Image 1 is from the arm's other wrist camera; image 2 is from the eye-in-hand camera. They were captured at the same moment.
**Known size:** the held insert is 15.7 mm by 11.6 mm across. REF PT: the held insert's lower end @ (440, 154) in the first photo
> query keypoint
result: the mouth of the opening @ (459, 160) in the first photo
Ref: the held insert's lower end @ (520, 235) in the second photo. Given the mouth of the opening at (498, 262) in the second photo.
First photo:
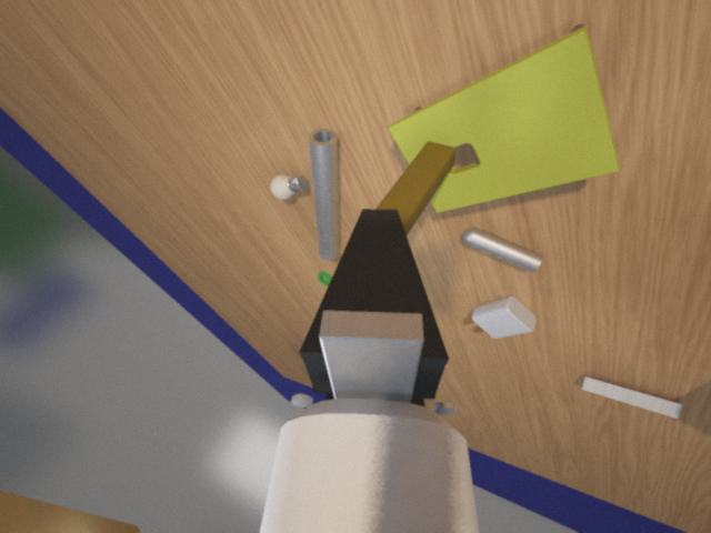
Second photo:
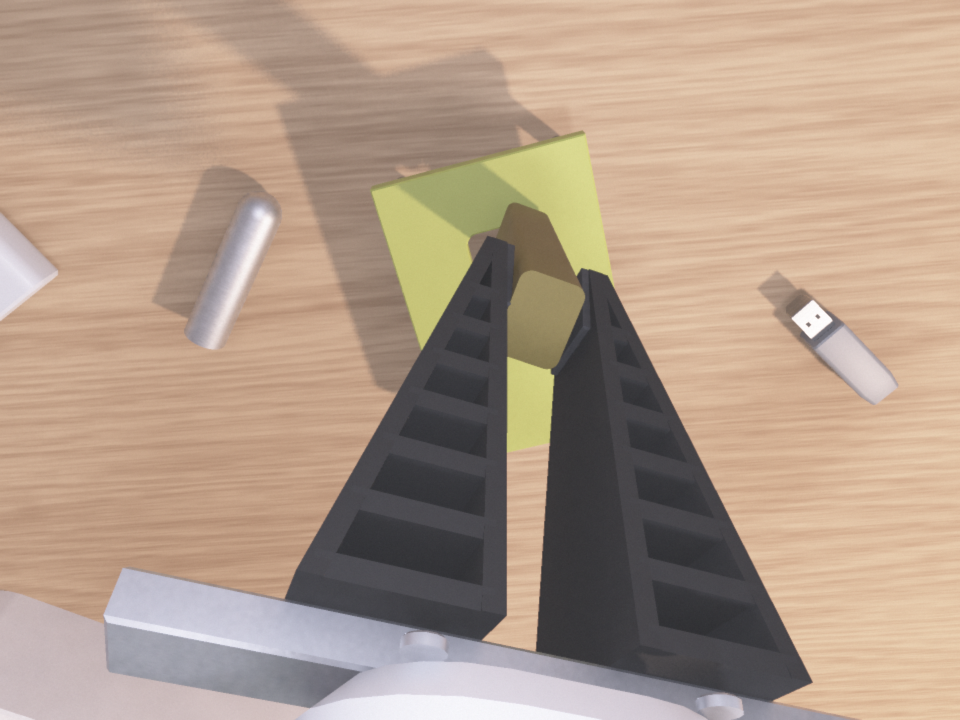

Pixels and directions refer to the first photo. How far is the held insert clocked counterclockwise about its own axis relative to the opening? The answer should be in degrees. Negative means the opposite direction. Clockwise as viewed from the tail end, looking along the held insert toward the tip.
-34
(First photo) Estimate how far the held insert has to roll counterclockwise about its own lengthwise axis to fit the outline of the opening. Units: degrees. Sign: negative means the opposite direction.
34
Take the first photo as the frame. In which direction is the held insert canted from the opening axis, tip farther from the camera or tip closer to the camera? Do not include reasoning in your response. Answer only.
Closer
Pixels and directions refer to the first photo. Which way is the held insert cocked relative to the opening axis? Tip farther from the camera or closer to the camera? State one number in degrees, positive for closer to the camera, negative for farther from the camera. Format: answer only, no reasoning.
4
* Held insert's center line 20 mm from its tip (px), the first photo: (422, 178)
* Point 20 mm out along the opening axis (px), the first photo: (446, 183)
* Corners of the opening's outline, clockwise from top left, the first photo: (437, 154), (470, 141), (481, 166), (449, 176)
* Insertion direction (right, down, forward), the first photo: [0.47, -0.71, 0.53]
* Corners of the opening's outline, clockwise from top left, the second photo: (464, 237), (515, 224), (530, 286), (481, 298)
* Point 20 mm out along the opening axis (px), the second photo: (501, 286)
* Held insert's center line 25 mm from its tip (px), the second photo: (524, 256)
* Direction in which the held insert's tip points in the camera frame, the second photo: [0.01, -0.35, 0.94]
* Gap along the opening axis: 2 mm
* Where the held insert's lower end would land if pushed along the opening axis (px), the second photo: (519, 233)
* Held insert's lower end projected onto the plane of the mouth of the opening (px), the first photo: (441, 151)
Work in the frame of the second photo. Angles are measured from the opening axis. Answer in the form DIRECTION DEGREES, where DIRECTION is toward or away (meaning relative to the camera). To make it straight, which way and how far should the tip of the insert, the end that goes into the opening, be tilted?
toward 5
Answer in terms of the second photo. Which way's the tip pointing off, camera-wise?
Away from the camera.
